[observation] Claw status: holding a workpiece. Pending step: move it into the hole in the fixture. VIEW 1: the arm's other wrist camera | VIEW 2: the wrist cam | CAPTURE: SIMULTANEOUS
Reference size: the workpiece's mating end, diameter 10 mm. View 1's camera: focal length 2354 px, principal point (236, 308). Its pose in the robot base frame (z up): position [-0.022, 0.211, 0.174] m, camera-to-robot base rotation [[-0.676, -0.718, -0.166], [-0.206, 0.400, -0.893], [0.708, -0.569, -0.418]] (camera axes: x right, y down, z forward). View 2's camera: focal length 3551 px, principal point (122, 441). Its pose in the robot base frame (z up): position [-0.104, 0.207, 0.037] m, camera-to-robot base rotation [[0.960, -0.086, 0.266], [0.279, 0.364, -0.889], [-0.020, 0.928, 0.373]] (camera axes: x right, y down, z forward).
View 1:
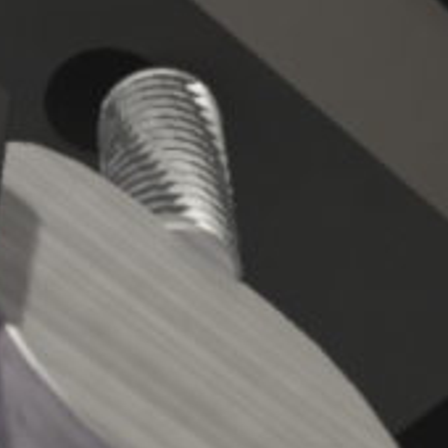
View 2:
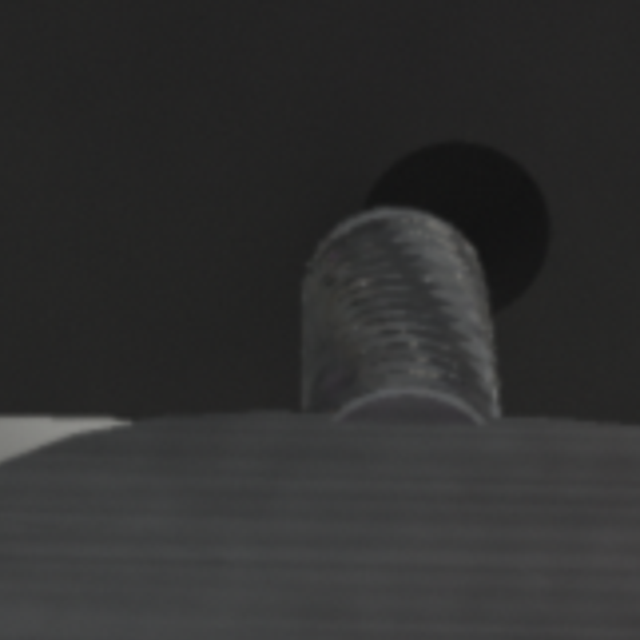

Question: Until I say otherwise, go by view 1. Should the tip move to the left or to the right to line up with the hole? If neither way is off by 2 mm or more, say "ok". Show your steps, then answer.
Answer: Tip at (160, 120), hole at (108, 103)
Gap along the axis ≈ 1.9 mm
Pushed straight in, it lands at (160, 107)
Its miss has a component of 52.0 px to the right
Scale that way ≈ 12.49 px/mm
Offset = 52.0 / 12.49 = 4.2 mm
Answer: Left
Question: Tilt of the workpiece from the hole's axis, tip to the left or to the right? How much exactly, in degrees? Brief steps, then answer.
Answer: Tip at (160, 120)
30 mm back along its center line: (178, 337)
If it were straight, that would be at (156, 354)
The difference has a component of 21.2 px to the right
At about 14.43 px/mm, that's 21.2 / 14.43 = 1.5 mm
Its tail end leans asin(1.5 / 30) = 3° that way, so its tip points to the left
Answer: 3° left
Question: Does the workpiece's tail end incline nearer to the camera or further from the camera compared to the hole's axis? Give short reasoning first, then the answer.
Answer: Tip at (160, 120)
30 mm back along its center line: (178, 337)
If it were straight, that would be at (156, 354)
The difference has a component of 16.7 px nearer to the camera
At about 11.34 px/mm, that's 16.7 / 11.34 = 1.5 mm
Its tail end leans asin(1.5 / 30) = 3° that way, so its tip points further from the camera
Answer: Nearer
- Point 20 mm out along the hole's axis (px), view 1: (101, 249)
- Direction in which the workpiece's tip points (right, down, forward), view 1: [-0.07, -0.57, 0.82]
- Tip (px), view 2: (393, 288)
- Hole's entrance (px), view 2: (454, 233)
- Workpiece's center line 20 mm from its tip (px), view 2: (404, 451)
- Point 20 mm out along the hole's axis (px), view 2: (474, 363)
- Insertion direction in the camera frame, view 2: [0.04, -0.37, 0.93]
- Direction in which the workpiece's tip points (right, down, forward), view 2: [0.04, -0.44, 0.90]
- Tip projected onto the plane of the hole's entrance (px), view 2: (392, 277)
